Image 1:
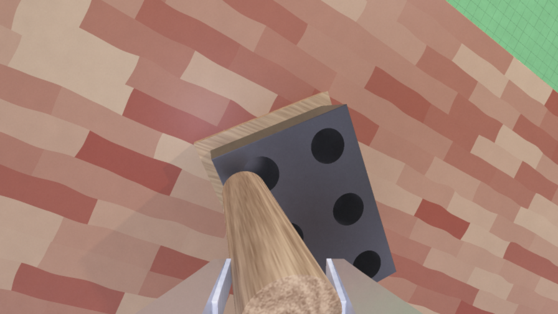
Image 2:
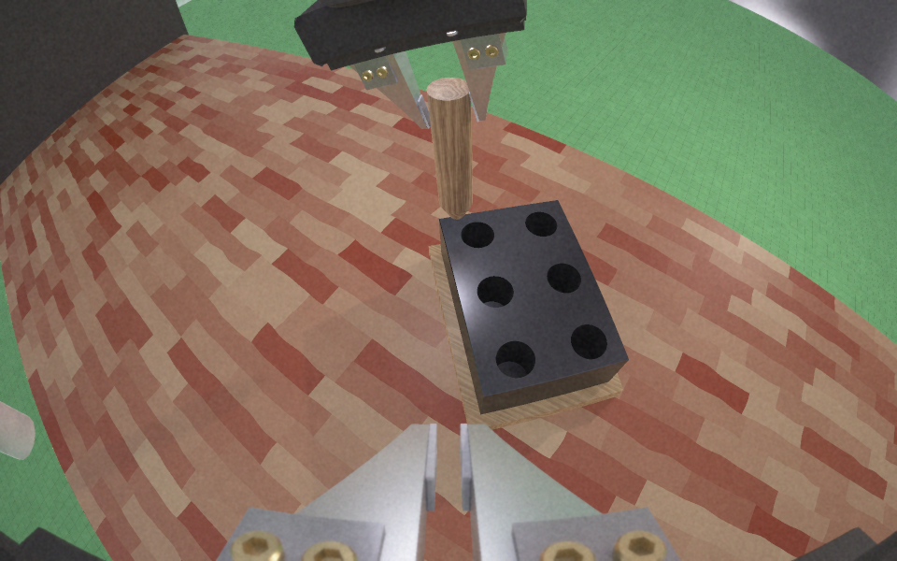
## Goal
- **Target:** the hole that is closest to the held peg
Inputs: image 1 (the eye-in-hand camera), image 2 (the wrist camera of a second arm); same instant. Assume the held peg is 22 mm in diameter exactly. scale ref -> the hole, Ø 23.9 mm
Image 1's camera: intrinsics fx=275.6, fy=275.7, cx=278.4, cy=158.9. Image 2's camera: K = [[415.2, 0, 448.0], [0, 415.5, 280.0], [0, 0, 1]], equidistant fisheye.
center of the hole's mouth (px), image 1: x=261, y=175
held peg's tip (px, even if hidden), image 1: x=241, y=185
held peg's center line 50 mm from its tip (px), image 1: x=255, y=222
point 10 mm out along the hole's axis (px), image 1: x=264, y=178
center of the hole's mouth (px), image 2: x=477, y=234
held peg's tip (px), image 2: x=456, y=213
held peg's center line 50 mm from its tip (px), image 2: x=453, y=159
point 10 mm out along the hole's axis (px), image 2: x=478, y=225
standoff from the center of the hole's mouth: 2.04 cm
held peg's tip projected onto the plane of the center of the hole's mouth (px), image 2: x=457, y=232
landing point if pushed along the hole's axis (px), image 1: x=237, y=177

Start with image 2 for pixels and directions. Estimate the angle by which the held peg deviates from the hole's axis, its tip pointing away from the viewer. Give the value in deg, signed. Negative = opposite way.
2

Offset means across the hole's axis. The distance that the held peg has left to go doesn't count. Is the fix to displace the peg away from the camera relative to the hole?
No

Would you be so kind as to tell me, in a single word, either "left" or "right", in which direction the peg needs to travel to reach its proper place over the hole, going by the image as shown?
right

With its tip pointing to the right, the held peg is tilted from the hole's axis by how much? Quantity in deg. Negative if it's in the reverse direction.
1

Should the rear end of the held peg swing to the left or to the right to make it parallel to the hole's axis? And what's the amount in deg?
right, 1 degree

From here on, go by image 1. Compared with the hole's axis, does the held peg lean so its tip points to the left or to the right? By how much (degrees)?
right, 1 degree
